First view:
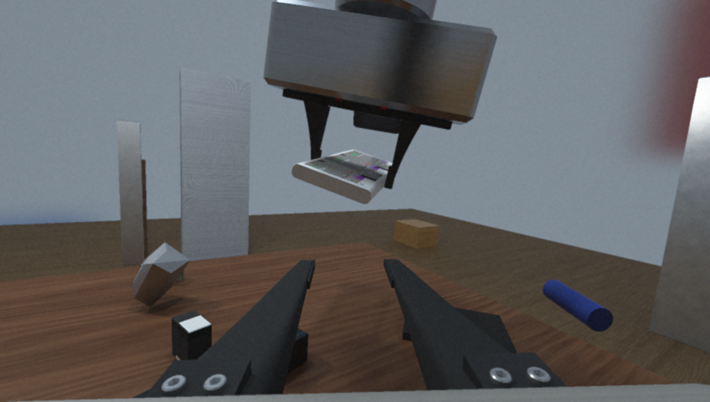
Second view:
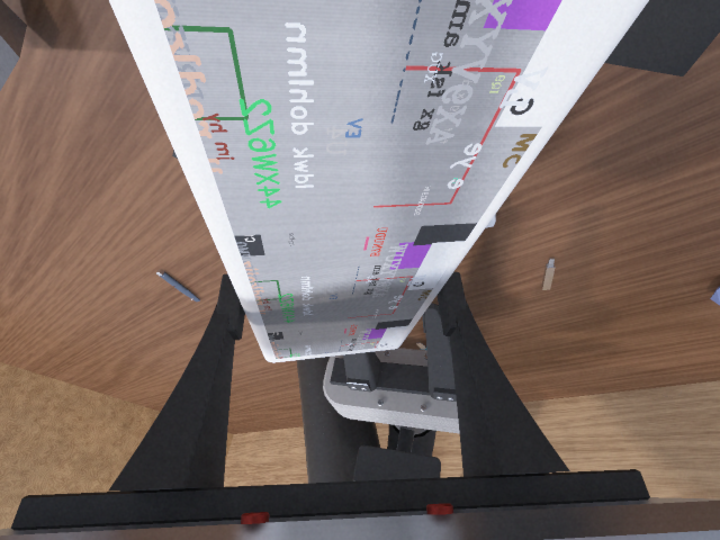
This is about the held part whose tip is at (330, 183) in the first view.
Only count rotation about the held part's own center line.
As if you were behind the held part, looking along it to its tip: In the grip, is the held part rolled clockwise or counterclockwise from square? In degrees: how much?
counterclockwise, 6°
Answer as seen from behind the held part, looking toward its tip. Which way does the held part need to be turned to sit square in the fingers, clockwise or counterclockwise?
clockwise
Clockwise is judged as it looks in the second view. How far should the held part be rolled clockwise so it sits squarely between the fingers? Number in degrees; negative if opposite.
+6
